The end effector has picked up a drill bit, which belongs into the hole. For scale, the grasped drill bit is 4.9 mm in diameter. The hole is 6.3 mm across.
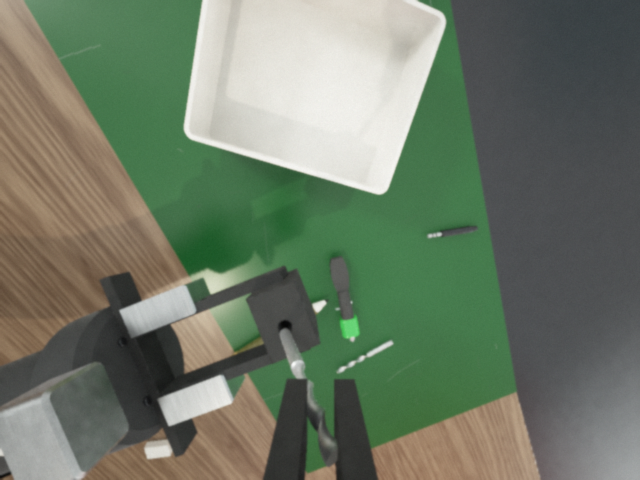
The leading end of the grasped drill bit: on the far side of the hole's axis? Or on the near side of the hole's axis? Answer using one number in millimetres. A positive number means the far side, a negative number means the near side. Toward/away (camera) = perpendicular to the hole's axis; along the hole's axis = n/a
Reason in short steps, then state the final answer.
Leading end at (284, 333), hole at (285, 327)
Gap along the axis ≈ 0.6 mm
Pushed straight in, it lands at (284, 333)
Its miss has a component of 5.7 px to the far side
Scale that way ≈ 2.17 px/mm
Offset = 5.7 / 2.17 = 2.6 mm
Final answer: 2.6
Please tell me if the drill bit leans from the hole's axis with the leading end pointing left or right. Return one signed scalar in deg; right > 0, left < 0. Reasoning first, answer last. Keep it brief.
Leading end at (284, 333)
50 mm back along its center line: (311, 401)
If it were straight, that would be at (272, 397)
The difference has a component of 40.0 px right
At about 3.57 px/mm, that's 40.0 / 3.57 = 11.2 mm
Its back end leans asin(11.2 / 50) = 13° that way, so its leading end points left
Final answer: -13
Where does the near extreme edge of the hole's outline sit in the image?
(286, 320)
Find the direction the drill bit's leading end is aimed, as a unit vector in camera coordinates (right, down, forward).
[-0.28, -0.06, 0.96]
